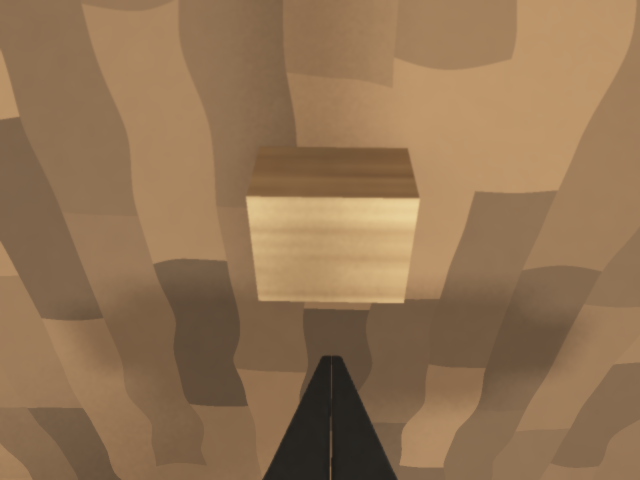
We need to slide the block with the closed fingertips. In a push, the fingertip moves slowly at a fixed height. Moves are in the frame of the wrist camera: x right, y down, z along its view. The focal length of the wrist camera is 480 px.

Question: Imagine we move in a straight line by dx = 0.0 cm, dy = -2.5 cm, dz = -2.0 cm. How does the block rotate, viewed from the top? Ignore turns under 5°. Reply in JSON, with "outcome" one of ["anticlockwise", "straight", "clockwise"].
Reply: {"outcome": "straight"}

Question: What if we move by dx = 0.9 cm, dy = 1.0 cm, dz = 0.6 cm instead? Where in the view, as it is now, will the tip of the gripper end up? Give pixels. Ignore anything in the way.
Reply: (365, 394)
